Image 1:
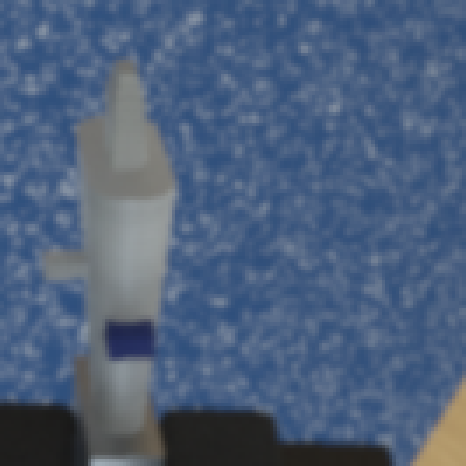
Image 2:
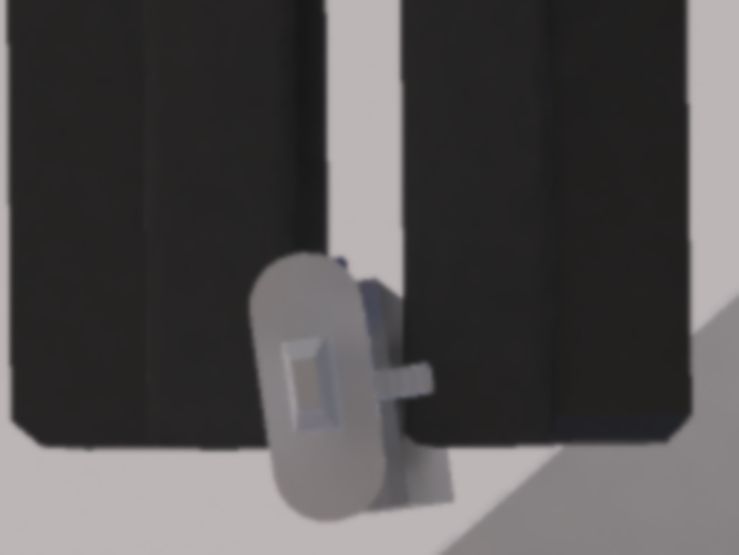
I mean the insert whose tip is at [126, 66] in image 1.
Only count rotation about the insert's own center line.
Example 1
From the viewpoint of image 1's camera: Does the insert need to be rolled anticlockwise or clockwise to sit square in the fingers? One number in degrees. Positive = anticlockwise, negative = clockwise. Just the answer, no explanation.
-7
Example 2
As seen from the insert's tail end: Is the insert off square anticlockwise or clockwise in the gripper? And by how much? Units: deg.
Clockwise, 7°
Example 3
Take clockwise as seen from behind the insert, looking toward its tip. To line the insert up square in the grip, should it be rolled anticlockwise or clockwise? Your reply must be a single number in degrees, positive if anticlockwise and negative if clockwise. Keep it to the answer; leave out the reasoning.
7
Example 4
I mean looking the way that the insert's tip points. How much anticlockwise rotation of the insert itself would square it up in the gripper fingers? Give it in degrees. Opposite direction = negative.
7
